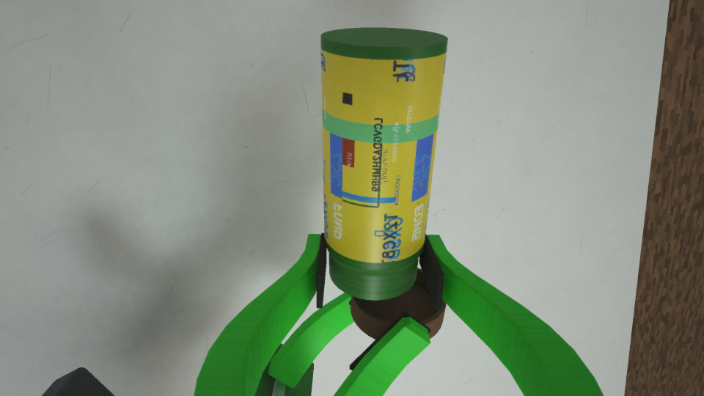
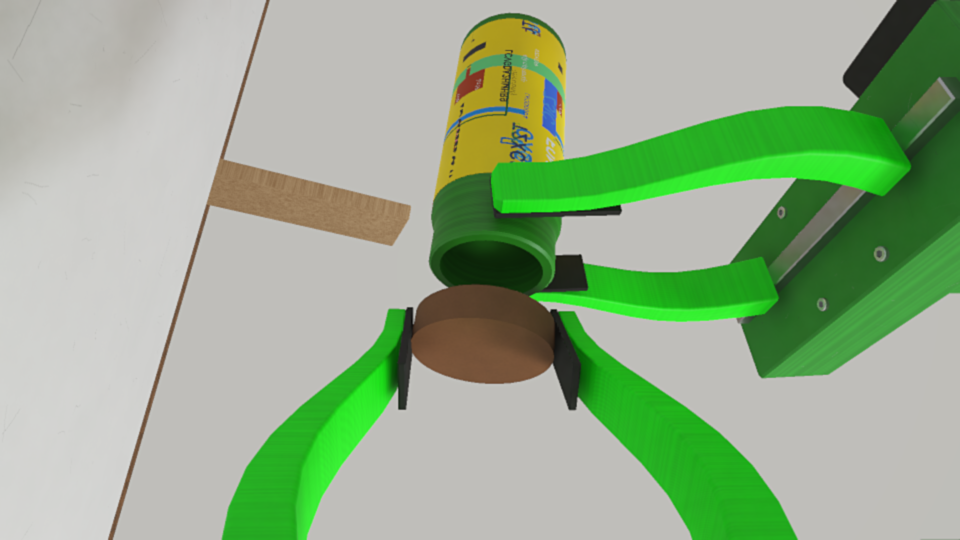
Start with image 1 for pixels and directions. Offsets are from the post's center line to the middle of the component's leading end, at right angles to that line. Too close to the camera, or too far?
Too far.
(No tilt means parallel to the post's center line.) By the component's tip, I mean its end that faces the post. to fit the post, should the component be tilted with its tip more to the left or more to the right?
left
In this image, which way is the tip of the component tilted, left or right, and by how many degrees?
Right, 2 degrees
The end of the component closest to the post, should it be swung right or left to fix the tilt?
It should be swung left.
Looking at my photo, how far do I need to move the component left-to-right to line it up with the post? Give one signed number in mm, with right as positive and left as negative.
-13.6 mm
